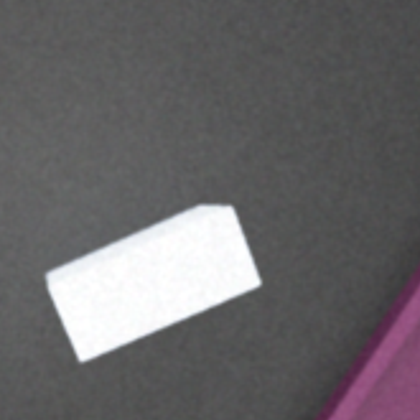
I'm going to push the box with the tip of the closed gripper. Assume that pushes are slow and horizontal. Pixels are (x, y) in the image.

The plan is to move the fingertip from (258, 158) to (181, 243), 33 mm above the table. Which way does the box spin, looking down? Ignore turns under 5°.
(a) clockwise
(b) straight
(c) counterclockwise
b
